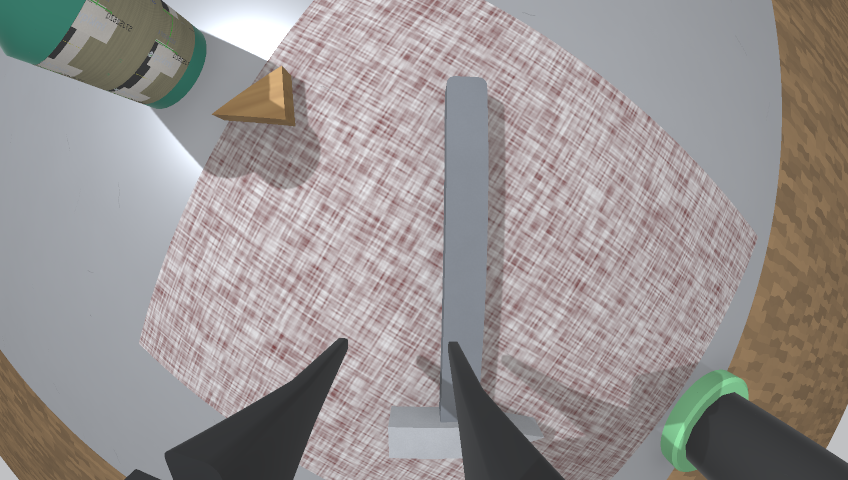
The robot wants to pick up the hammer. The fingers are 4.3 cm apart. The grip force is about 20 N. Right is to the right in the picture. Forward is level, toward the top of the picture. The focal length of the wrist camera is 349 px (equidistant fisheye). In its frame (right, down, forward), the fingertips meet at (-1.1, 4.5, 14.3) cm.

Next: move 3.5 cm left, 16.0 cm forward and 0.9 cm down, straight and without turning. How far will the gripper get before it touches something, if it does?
All the way

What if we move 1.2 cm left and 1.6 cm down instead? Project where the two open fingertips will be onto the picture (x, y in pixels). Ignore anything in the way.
(330, 330) and (419, 334)

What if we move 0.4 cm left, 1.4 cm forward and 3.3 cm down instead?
(353, 295) and (437, 297)

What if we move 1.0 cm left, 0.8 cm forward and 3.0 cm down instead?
(340, 308) and (424, 311)

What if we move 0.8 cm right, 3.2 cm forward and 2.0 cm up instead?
(353, 280) and (474, 283)

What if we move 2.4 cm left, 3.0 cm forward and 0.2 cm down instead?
(293, 274) and (390, 278)

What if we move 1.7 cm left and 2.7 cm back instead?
(316, 394) and (408, 400)

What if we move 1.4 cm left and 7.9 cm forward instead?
(312, 157) and (415, 156)
